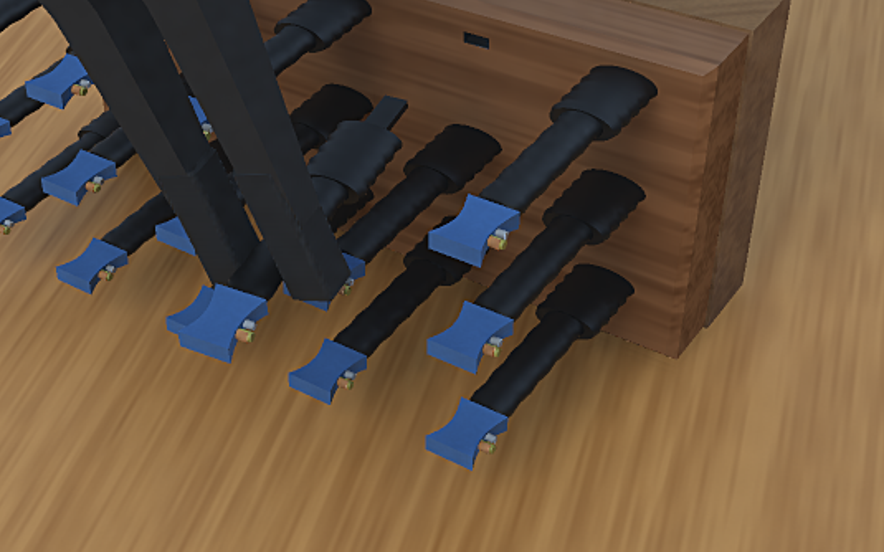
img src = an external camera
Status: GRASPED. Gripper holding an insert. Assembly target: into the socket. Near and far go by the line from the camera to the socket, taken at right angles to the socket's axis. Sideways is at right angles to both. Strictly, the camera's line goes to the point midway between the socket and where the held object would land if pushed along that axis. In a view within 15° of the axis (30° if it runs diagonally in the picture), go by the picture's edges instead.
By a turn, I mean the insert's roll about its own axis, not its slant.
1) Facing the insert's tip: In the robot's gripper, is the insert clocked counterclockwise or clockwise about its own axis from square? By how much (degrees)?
counterclockwise, 19 degrees
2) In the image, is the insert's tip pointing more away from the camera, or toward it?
away
